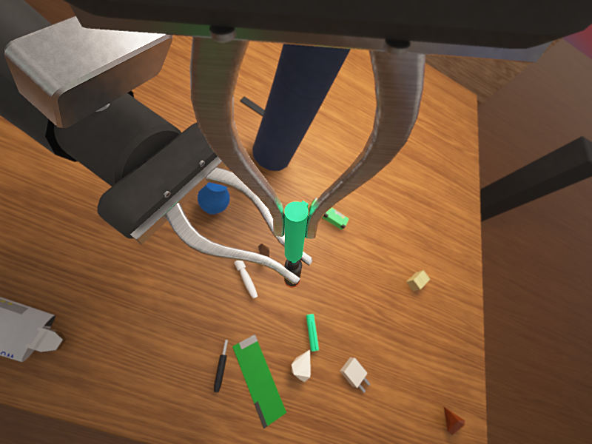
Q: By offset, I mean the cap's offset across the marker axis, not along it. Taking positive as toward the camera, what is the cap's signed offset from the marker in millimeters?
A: +3.6 mm
